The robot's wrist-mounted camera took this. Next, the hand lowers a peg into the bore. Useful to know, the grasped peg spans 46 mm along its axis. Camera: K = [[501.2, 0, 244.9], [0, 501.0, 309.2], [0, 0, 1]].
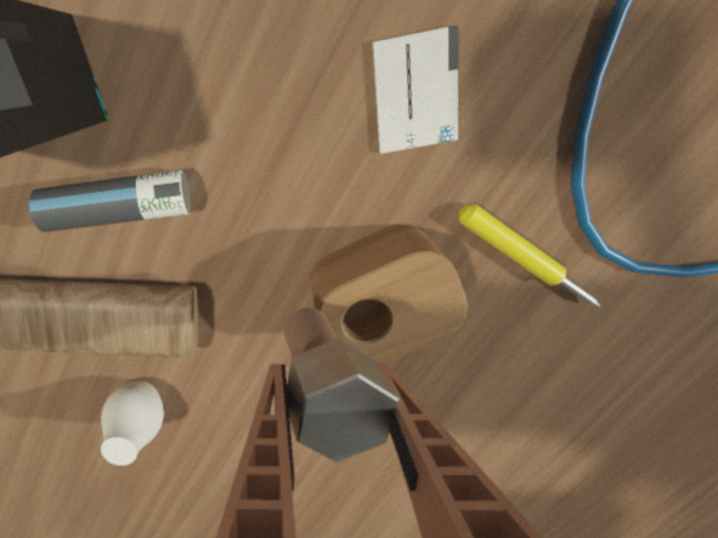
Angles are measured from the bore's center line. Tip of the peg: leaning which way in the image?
Left
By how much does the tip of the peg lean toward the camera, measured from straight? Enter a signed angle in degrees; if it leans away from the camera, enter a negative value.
2.5°
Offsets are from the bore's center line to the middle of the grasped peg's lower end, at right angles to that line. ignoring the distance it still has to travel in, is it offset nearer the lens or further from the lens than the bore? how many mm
nearer the lens, 7 mm
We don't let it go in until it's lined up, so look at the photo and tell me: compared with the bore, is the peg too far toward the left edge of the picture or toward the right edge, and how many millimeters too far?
Toward the left edge, 18 mm
